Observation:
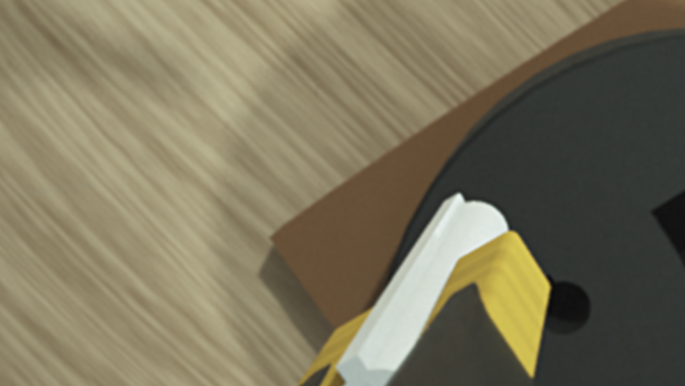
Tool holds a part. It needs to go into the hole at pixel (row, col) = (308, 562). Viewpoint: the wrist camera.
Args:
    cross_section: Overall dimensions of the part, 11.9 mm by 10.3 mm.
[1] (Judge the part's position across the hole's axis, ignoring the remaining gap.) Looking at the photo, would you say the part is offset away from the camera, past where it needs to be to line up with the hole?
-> No
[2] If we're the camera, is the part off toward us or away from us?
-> toward us
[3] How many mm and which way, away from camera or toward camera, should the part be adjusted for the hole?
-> 19.3 mm away from the camera.
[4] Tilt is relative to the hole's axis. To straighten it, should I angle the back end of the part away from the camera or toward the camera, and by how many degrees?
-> Toward the camera, 3 degrees
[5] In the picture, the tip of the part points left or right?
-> right
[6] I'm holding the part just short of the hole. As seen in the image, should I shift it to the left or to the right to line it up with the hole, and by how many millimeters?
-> To the right, 16.0 mm
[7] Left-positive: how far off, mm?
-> 16.0 mm
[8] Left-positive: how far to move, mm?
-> -16.0 mm
